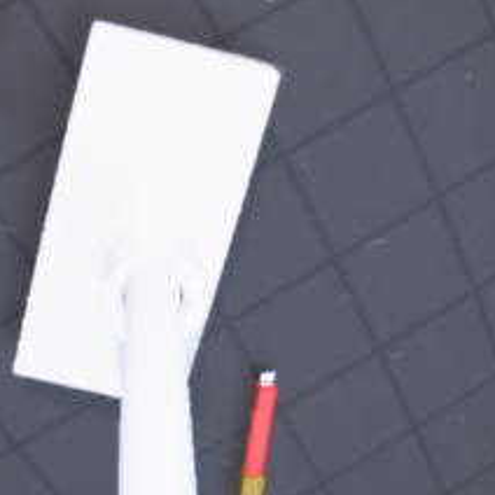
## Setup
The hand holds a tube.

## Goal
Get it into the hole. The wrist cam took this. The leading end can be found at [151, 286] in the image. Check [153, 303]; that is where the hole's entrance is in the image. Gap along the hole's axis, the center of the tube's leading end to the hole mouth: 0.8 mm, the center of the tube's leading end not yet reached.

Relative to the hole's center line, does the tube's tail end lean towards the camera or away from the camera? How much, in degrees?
Away, 6°
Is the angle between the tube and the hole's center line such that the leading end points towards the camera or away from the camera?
Towards
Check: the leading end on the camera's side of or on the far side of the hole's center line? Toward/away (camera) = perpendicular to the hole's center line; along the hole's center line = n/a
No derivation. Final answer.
Camera's side
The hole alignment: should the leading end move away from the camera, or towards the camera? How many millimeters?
Away, 4.6 mm
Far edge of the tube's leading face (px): [152, 310]
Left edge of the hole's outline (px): [122, 303]
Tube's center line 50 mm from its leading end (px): [155, 411]
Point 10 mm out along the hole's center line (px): [153, 319]
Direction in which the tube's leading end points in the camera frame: [-0.01, -0.52, 0.86]
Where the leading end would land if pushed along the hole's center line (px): [151, 285]
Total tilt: 6°
